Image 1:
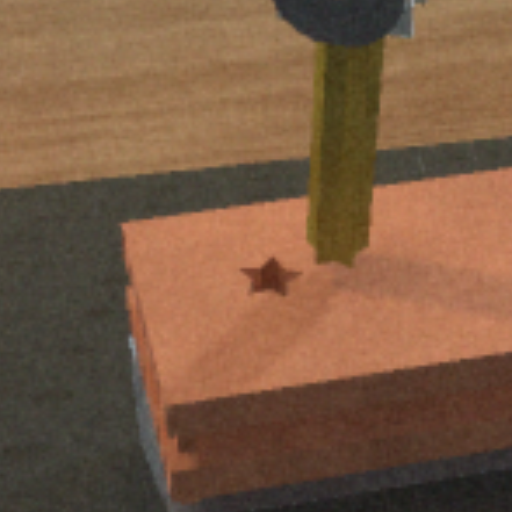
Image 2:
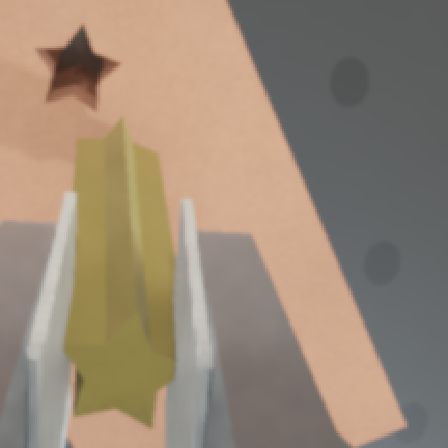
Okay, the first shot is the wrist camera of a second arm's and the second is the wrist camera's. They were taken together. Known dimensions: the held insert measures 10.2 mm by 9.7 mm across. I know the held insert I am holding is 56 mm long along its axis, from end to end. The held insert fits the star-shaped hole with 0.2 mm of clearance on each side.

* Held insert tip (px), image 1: (336, 250)
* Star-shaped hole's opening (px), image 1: (270, 277)
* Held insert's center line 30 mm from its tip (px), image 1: (346, 93)
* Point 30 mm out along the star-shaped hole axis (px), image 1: (269, 126)
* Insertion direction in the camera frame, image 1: [0.03, 0.76, 0.65]
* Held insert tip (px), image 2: (115, 158)
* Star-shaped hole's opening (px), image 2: (76, 70)
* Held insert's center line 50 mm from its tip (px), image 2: (121, 339)
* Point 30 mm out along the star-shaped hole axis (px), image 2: (59, 129)
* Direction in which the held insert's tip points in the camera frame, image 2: [-0.02, -0.49, 0.87]
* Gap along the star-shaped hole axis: 3.9 mm
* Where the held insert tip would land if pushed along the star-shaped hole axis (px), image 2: (115, 150)
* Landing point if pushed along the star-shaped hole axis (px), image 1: (335, 268)
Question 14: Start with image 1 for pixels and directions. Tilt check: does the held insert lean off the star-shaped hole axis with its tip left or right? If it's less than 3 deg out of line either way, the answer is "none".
none
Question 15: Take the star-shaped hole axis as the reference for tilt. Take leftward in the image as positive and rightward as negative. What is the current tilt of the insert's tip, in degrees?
2°
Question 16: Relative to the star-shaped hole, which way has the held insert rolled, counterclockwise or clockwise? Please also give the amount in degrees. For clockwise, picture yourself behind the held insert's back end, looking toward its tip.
Clockwise, 1 deg
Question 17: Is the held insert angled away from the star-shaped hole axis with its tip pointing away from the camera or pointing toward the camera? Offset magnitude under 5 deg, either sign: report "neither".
neither
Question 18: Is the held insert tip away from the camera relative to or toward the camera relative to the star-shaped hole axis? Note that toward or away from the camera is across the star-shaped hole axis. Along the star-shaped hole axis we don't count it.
Away
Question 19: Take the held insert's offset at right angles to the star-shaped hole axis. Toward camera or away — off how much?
2.5 mm away from the camera.
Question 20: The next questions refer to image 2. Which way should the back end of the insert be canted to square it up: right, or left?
It should be canted left.
